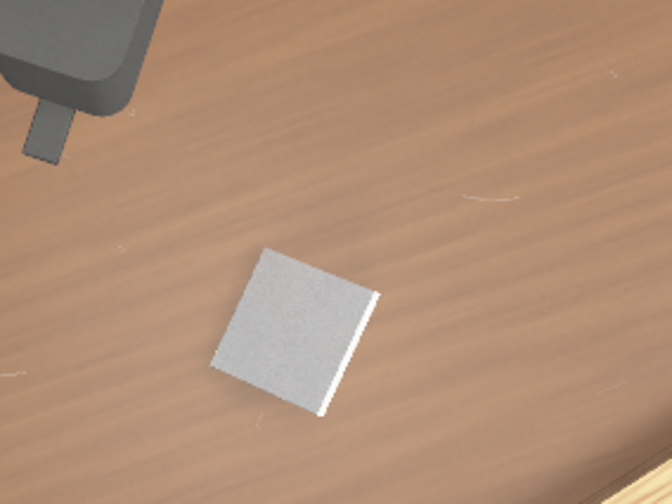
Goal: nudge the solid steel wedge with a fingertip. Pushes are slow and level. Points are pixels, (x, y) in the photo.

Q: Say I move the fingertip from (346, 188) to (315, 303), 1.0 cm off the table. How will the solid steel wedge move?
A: It slides along with almost no turn.
